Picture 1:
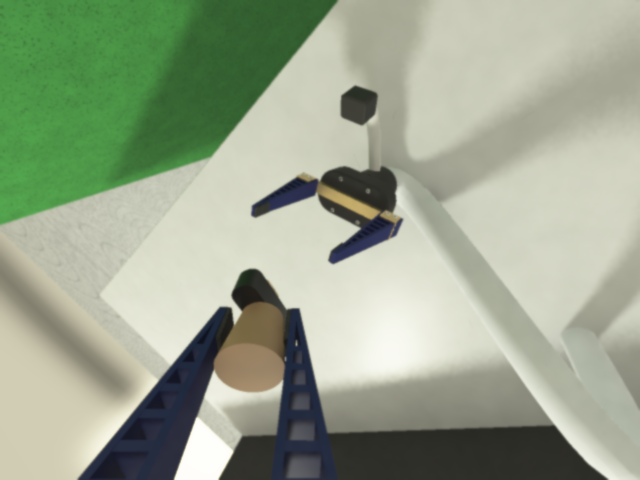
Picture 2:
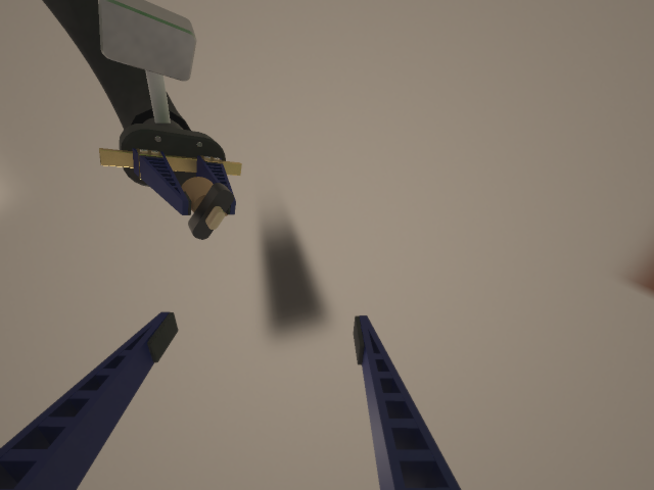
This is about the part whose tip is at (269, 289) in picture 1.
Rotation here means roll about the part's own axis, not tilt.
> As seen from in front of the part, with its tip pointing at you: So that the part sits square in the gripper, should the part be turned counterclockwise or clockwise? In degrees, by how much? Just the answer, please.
Counterclockwise, 28°
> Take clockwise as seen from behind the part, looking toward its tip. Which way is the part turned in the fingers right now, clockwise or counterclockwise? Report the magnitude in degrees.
Counterclockwise, 28°
